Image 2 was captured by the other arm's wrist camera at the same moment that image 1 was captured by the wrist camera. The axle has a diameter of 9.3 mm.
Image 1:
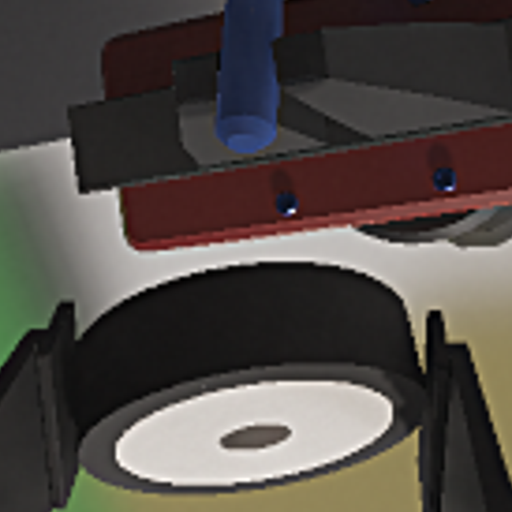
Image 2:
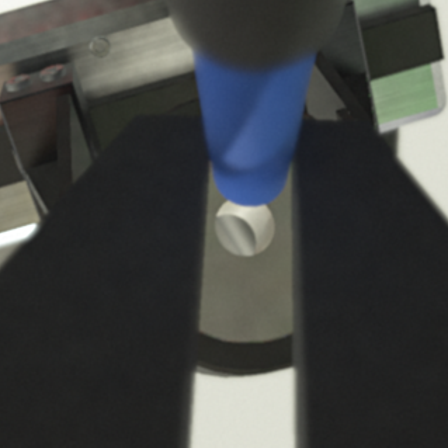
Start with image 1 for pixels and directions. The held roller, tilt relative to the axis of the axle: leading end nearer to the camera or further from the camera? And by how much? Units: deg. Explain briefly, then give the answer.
If it were straight, the held roller would be seen about 67° from end-on
It's seen about 66° from end-on
Its back end leans 67 - 66 = 1° nearer to the camera, so its leading end points further from the camera
Answer: Further, 1 degree

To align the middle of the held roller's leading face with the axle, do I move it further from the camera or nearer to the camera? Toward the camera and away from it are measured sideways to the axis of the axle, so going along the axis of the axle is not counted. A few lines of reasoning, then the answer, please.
Image 1: leading end at [239, 342], axle at [244, 143]
Image 2: leading end at [245, 225], axle at [250, 173]
Let g be the gap along the axis, d the offset away from image 1's camera, and s the offset to the right in image 1
s ≈ 1.2 mm
In image 1 it looks 27.0 mm out along the axis: 0.84 g + 0.55 d = 27.0
In image 2 it looks 8.3 mm out along the axis: 0.22 g + 0.89 d + 0.39 s = 8.3
Solving: g = 31.5 mm, d = 1.0 mm
Answer: Nearer

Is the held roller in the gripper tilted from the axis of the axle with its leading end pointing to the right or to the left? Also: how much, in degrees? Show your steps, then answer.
Leading end at [239, 342]
10 mm back along its center line: [250, 410]
If it were straight, that would be at [235, 411]
The difference has a component of 15.3 px to the right
At about 7.54 px/mm, that's 15.3 / 7.54 = 2.0 mm
Its back end leans asin(2.0 / 10) = 12° that way, so its leading end points to the left
Answer: Left, 12 degrees

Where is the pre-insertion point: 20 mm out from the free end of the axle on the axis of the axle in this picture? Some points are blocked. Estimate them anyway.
[236, 262]

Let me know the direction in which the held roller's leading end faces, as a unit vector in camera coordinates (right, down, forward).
[-0.14, -0.86, 0.49]

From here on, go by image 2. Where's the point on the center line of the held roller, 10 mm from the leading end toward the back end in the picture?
[233, 237]

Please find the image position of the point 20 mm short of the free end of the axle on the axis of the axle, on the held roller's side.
[249, 203]

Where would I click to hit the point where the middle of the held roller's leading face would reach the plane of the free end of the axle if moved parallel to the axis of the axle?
[245, 185]

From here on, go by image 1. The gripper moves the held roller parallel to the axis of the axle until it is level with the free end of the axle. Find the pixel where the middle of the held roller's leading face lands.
[252, 148]
